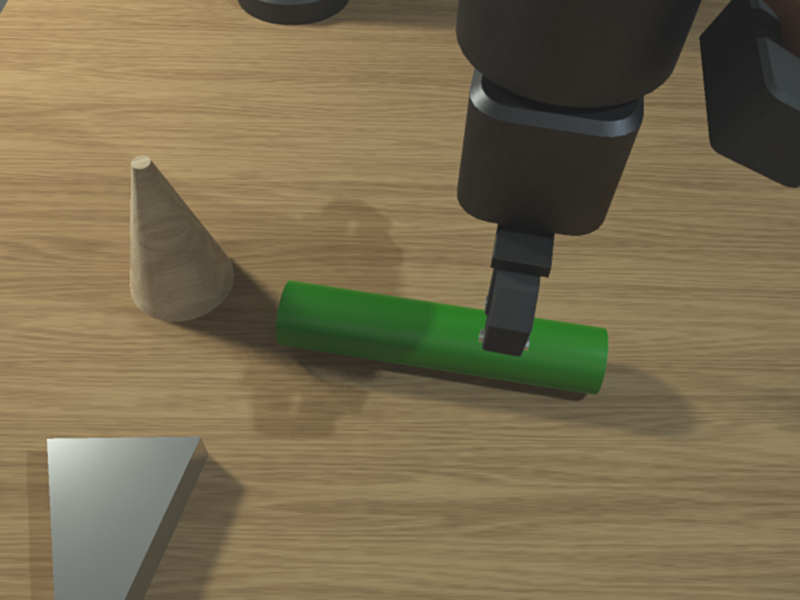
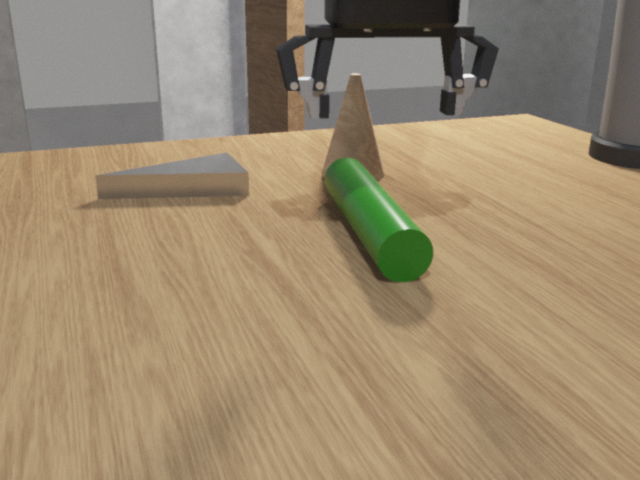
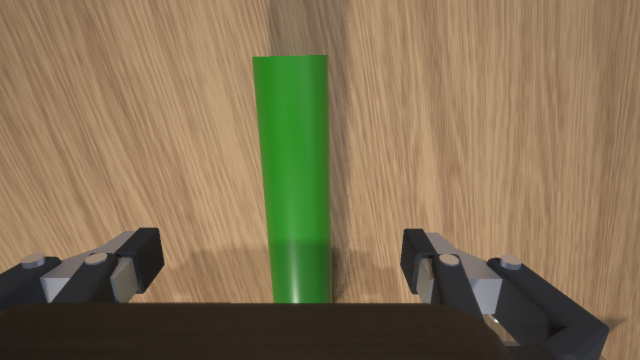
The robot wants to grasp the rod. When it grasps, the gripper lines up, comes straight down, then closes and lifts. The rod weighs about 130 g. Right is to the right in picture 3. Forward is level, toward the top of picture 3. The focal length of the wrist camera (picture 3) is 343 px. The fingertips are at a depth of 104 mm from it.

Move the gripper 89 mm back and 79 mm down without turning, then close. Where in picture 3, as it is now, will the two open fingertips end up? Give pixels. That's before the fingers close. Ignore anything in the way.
(240, 306) and (359, 306)

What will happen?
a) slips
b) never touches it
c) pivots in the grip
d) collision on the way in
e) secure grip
e
